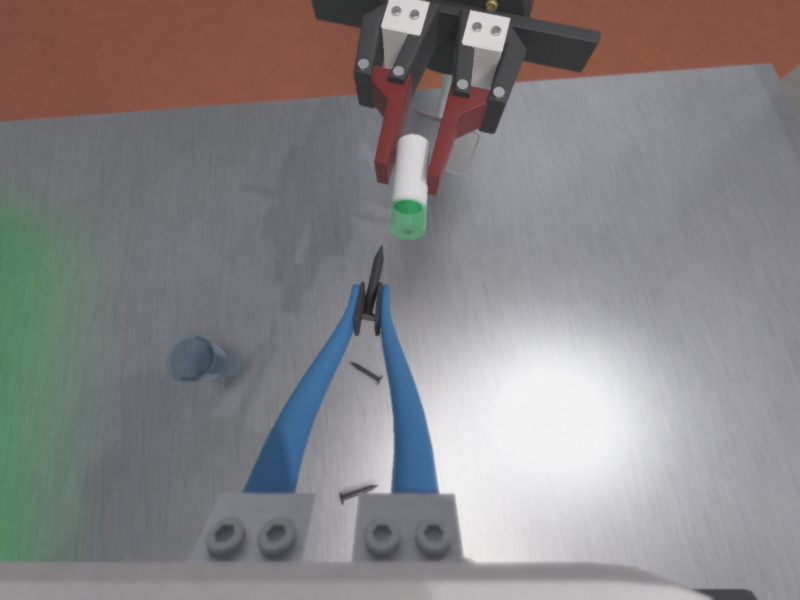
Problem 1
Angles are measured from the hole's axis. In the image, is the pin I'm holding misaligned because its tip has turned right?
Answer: Yes
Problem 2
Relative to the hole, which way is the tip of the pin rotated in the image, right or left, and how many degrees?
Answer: Right, 6 degrees
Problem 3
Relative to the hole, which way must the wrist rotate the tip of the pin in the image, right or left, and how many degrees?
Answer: Left, 6 degrees
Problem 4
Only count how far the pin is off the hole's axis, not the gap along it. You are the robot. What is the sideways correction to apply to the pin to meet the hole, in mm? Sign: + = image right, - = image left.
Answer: +9.6 mm
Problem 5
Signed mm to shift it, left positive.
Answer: -9.6 mm
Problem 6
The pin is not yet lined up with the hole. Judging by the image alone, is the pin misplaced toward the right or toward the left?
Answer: Toward the left
